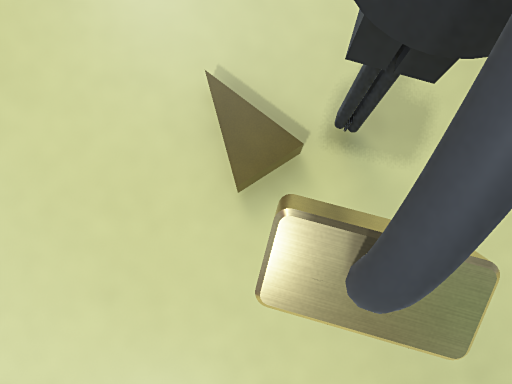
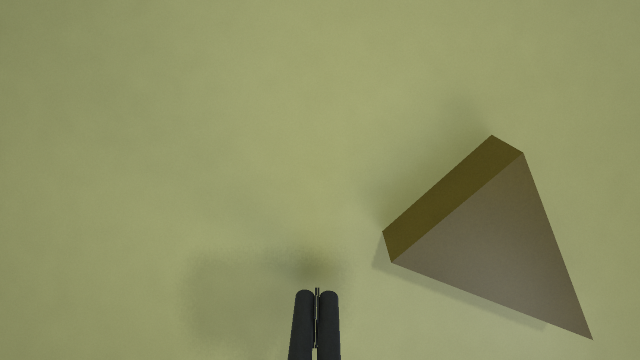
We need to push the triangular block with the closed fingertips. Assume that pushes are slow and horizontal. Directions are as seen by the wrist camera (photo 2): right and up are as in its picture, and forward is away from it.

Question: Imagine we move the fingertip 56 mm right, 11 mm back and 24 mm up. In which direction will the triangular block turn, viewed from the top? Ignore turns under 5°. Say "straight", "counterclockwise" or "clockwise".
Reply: clockwise

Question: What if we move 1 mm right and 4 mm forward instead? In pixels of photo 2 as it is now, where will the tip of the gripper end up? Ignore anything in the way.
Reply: (318, 299)

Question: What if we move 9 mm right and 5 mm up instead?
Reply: (339, 288)
